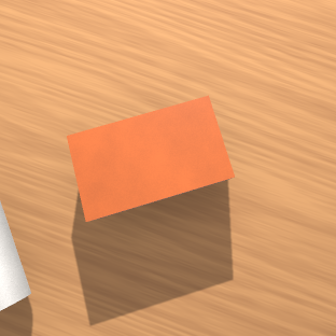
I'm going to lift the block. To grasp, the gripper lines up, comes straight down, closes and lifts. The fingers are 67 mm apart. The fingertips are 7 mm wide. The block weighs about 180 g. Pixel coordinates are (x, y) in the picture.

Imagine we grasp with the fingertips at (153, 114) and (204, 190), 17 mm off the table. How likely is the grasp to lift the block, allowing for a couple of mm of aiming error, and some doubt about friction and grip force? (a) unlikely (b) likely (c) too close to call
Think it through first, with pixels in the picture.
Way in: clear.
The fingers overlap it by 18 mm from their tips.
Width at the pads: 61 mm
Once gripped, the pads press on it about 15° from head-on.
Weight: about 180 g
Center of mass: (153, 159), 19 mm horizontally from the middle of where it's gripped
The pads can hold that.
Answer: b
